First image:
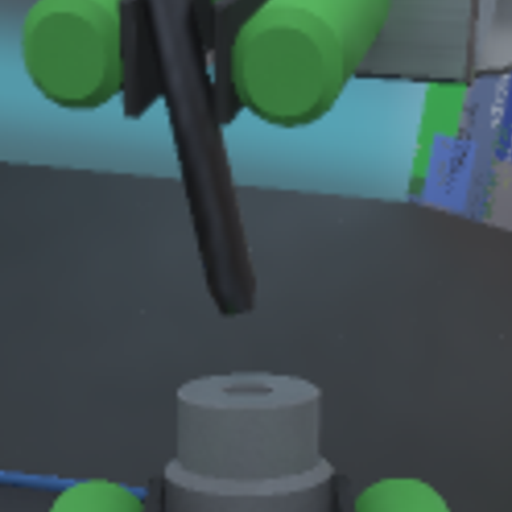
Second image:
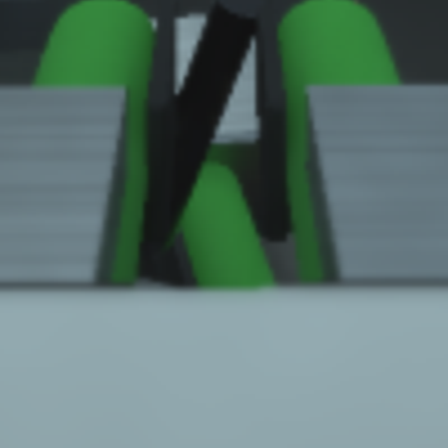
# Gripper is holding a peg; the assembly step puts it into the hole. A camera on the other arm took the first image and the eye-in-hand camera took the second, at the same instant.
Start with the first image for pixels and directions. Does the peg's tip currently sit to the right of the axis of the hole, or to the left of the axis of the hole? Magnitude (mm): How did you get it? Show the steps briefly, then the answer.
Tip at [238, 312], hole at [247, 388]
Gap along the axis ≈ 9.2 mm
Pushed straight in, it lands at [239, 395]
Its miss has a component of 9.0 px left
Scale that way ≈ 8.97 px/mm
Offset = 9.0 / 8.97 = 1.0 mm
=> 1.0 mm left
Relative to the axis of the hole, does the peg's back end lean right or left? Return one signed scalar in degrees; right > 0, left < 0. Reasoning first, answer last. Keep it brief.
Tip at [238, 312]
30 mm back along its center line: [175, 35]
If it were straight, that would be at [235, 27]
The difference has a component of 60.5 px left
At about 9.57 px/mm, that's 60.5 / 9.57 = 6.3 mm
Its back end leans asin(6.3 / 30) = 12° that way, so its tip points right
=> -12
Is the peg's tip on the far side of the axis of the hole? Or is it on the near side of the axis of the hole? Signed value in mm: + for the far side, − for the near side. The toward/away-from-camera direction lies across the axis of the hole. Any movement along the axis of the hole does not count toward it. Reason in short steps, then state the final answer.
The first image: tip at [238, 312], hole at [247, 388]
The second image: tip at [145, 248], hole at [138, 330]
Let g be the gap along the axis, d the offset away from the first image's camera, and s the offset to the right in the first image
s ≈ -1.0 mm
In the first image it looks 8.3 mm out along the axis: 0.97 g + 0.23 d = 8.3
In the second image it looks 8.7 mm out along the axis: 0.67 g - 0.72 d - 0.18 s = 8.7
Solving: g = 9.3 mm, d = -3.2 mm
=> -3.2
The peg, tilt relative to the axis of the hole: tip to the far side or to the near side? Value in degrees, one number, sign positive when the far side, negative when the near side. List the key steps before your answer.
If it were straight, the peg would be seen about 80° from end-on
It's seen about 84° from end-on
Its back end leans 84 - 80 = 4° to the far side, so its tip points to the near side
=> -4
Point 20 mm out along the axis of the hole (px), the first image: [246, 210]
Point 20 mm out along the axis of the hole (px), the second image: [147, 197]
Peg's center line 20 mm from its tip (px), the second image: [196, 115]
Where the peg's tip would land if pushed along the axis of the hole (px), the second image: [141, 307]
